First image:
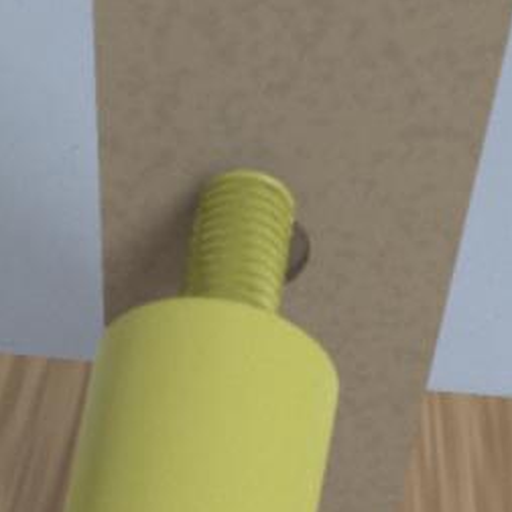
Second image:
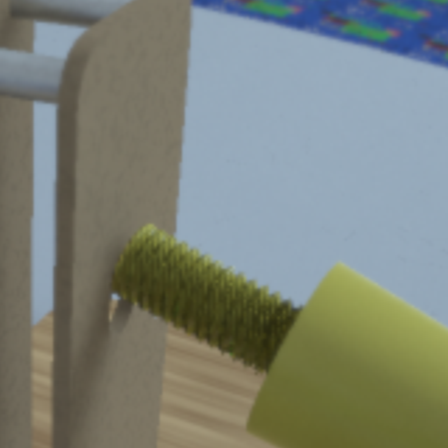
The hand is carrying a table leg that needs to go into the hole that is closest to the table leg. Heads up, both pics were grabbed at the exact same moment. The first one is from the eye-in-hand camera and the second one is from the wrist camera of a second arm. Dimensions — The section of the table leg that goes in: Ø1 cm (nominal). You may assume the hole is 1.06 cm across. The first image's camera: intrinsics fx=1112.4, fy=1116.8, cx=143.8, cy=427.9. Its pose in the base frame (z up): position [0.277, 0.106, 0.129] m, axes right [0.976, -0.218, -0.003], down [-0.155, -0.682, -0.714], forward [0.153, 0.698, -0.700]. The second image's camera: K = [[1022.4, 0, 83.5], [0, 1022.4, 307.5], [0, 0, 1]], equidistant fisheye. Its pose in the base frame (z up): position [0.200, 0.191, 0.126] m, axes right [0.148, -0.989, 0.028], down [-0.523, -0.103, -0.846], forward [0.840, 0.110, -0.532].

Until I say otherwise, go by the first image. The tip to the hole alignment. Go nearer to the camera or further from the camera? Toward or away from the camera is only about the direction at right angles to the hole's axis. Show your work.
The first image: tip at (247, 203), hole at (260, 251)
The second image: tip at (131, 258), hole at (124, 297)
Let g be the gap along the axis, d the offset away from the first image's camera, and s the offset to the right in the first image
s ≈ -1.0 mm
In the first image it looks -5.0 mm out along the axis: 0.58 g + 0.81 d + 0.01 s = -5.0
In the second image it looks -0.2 mm out along the axis: 0.96 g + 0.18 d + 0.21 s = -0.2
Solving: g = 1.3 mm, d = -7.1 mm
=> further
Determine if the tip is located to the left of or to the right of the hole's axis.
left
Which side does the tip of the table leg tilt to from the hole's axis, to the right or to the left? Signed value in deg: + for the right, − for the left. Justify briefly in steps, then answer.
Tip at (247, 203)
30 mm back along its center line: (202, 445)
If it were straight, that would be at (262, 402)
The difference has a component of 65.2 px to the left
At about 11.59 px/mm, that's 65.2 / 11.59 = 5.6 mm
Its tail end leans asin(5.6 / 30) = 11° that way, so its tip points to the right
=> 11
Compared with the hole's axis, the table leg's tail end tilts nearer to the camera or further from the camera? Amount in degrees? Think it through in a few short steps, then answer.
Tip at (247, 203)
30 mm back along its center line: (202, 445)
If it were straight, that would be at (262, 402)
The difference has a component of 45.8 px further from the camera
At about 8.32 px/mm, that's 45.8 / 8.32 = 5.5 mm
Its tail end leans asin(5.5 / 30) = 11° that way, so its tip points nearer to the camera
=> further, 11°
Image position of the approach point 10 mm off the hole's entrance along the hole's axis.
(265, 309)
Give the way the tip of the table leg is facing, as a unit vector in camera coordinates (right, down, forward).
[0.18, -0.82, 0.54]
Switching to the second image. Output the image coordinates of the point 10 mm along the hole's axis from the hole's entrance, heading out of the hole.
(199, 315)
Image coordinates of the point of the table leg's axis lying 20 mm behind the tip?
(275, 337)
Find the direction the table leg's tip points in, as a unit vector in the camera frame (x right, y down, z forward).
[-0.82, -0.47, 0.32]
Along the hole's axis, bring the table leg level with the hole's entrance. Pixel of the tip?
(121, 256)
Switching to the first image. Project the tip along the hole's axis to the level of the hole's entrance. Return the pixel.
(247, 196)
